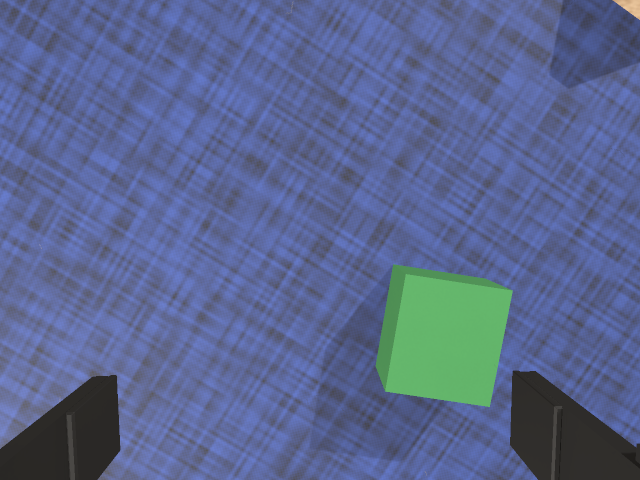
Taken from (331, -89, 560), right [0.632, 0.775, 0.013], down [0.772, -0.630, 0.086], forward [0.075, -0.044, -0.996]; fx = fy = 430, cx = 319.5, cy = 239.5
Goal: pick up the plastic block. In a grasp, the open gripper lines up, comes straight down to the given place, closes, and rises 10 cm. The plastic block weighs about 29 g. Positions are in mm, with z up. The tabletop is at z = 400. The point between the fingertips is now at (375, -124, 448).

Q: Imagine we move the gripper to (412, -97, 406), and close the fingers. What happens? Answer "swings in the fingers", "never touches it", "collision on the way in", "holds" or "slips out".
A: holds

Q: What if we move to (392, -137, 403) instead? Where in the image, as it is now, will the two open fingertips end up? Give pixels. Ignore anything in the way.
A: (178, 409) and (457, 405)

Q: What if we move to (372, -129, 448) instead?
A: (98, 415) and (489, 410)

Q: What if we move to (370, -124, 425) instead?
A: (141, 365) and (468, 362)

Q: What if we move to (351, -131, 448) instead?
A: (41, 362) and (438, 357)

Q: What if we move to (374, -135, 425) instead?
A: (122, 396) and (448, 392)

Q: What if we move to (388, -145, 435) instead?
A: (116, 466) and (462, 461)
